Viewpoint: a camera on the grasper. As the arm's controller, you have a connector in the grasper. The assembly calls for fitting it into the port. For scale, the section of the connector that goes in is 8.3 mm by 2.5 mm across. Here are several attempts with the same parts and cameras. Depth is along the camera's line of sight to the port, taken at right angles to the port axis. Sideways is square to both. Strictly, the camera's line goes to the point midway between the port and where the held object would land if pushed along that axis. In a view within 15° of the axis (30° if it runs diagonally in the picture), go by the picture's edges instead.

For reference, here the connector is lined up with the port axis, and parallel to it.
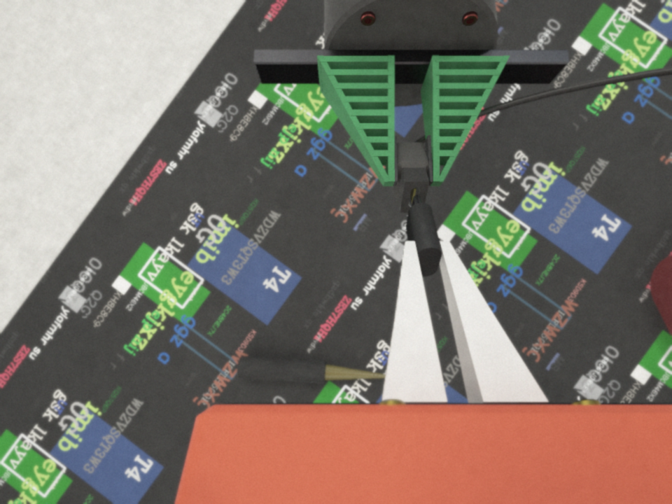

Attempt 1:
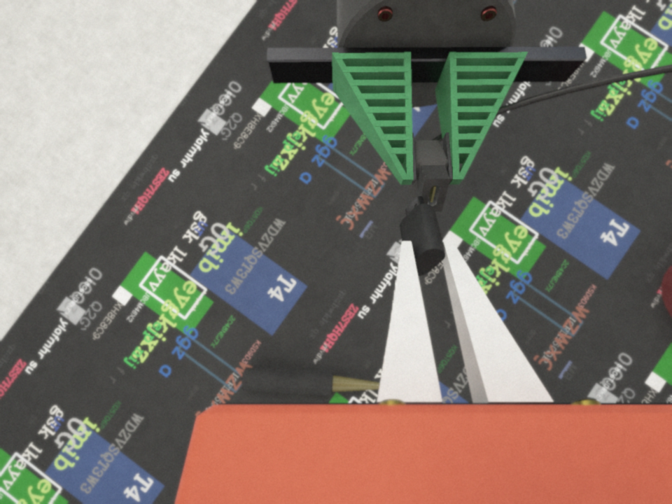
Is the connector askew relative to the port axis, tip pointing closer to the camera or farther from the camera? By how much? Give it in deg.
Closer, 2°
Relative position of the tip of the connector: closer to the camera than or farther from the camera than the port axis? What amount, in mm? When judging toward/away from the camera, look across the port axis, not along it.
Farther, 0.7 mm
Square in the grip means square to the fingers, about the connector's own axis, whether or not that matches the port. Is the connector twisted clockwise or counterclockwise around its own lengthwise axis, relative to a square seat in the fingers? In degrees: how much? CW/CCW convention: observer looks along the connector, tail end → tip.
Clockwise, 30°
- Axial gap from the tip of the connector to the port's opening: 0.3 mm
